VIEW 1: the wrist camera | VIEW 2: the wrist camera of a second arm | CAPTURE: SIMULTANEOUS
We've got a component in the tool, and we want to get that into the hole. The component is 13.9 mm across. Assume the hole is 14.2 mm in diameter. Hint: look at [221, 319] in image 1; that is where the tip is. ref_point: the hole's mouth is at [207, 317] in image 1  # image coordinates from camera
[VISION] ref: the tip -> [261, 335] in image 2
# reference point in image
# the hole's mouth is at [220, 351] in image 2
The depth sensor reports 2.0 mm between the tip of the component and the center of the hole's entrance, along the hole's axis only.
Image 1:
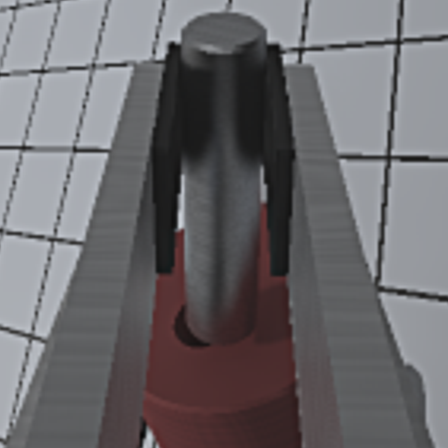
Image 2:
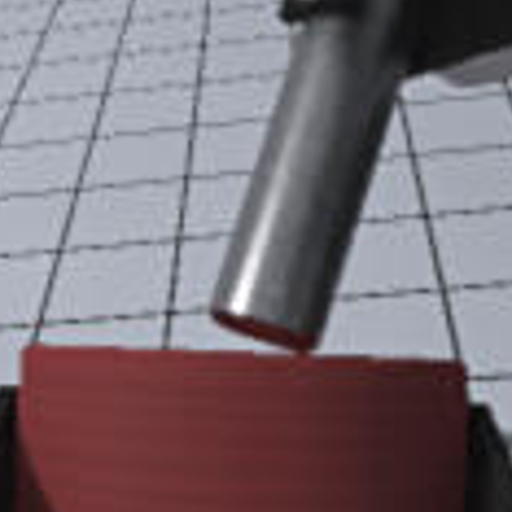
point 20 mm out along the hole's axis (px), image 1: [175, 242]
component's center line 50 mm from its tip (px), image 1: [223, 99]
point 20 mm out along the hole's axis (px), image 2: [226, 181]
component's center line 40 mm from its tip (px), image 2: [360, 25]
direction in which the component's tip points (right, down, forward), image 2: [-0.31, 0.94, -0.15]
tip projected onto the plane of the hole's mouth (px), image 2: [260, 352]
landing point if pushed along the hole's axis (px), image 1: [224, 326]

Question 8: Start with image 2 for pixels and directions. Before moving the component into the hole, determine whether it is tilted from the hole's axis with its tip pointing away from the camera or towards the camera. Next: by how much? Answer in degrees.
towards, 7.4°

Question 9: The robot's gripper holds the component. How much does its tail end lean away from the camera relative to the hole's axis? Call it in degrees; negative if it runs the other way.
7.4

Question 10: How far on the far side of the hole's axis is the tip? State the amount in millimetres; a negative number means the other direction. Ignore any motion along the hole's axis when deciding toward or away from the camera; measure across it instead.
-1.1

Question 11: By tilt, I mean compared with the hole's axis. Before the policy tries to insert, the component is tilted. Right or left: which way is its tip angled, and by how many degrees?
Left, 15.9 degrees

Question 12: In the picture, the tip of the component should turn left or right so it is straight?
right

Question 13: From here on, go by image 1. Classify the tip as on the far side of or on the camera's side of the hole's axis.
camera's side

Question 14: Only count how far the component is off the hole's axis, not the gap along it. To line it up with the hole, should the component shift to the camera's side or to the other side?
the other side
